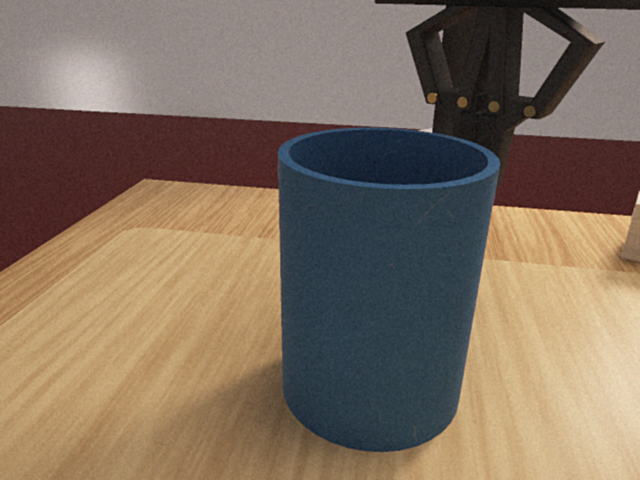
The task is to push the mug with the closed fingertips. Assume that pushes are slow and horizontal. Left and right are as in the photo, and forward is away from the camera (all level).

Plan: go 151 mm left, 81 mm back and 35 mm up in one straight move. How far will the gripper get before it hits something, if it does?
About 13 mm
